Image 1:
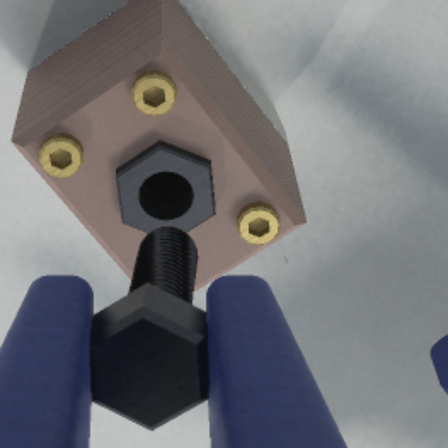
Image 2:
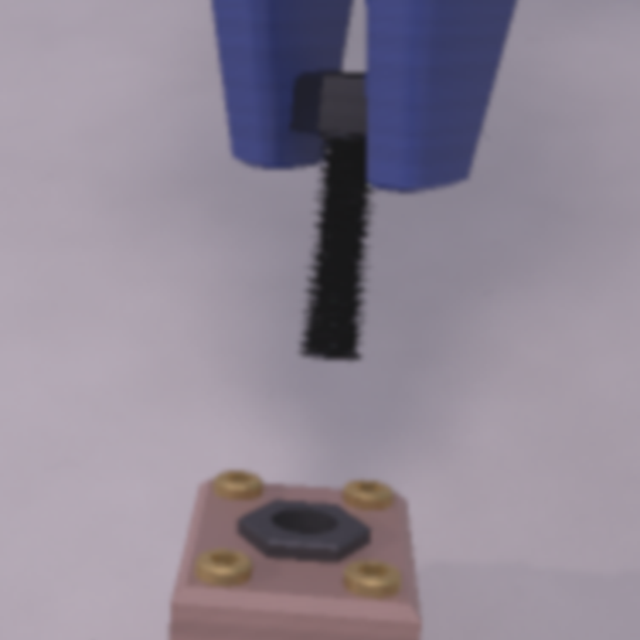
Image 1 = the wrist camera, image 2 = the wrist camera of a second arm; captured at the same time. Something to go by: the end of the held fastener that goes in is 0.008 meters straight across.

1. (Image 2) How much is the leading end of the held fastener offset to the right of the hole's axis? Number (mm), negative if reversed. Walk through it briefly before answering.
Tip at x=329, y=357, hole at x=304, y=521
Gap along the axis ≈ 20.2 mm
Pushed straight in, it lands at x=317, y=515
Its miss has a component of 12.7 px to the right
Scale that way ≈ 8.24 px/mm
Offset = 12.7 / 8.24 = 1.5 mm
So: 1.5

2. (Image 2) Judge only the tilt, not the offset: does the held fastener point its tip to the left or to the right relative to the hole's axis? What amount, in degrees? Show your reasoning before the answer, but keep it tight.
Tip at x=329, y=357
30 mm back along its center line: x=354, y=100
If it were straight, that would be at x=348, y=100
The difference has a component of 6.4 px to the right
At about 8.82 px/mm, that's 6.4 / 8.82 = 0.7 mm
Its back end leans asin(0.7 / 30) = 1° that way, so its tip points to the left
So: 1° left

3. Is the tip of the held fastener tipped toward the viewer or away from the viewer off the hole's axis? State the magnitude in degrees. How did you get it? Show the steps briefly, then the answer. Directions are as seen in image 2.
If it were straight, the held fastener would be seen about 74° from end-on
It's seen about 85° from end-on
Its back end leans 85 - 74 = 11° away from the viewer, so its tip points toward the viewer
So: 11° toward

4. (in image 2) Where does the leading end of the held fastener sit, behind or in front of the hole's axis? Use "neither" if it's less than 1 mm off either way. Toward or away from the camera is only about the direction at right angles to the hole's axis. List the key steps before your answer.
Image 2: tip at x=329, y=357, hole at x=304, y=521
Image 1: tip at x=168, y=253, hole at x=166, y=196
Let g be the gap along the axis, d the offset away from image 2's camera, and s the offset to the right in image 2
s ≈ 1.5 mm
In image 2 it looks 19.5 mm out along the axis: 0.93 g + 0.37 d = 19.5
In image 1 it looks 7.5 mm out along the axis: 0.48 g - 0.73 d - 0.49 s = 7.5
Solving: g = 20.2 mm, d = 2.0 mm
So: behind

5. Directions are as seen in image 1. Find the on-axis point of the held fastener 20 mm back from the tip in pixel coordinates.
x=156, y=319

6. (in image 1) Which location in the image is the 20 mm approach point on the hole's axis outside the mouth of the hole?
x=168, y=269

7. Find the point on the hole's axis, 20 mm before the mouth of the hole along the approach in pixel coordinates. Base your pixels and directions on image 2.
x=315, y=362

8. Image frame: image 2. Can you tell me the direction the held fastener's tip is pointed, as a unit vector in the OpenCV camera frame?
[-0.08, 0.99, 0.14]

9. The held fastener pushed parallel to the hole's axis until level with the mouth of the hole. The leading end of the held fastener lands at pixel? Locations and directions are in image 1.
x=166, y=180
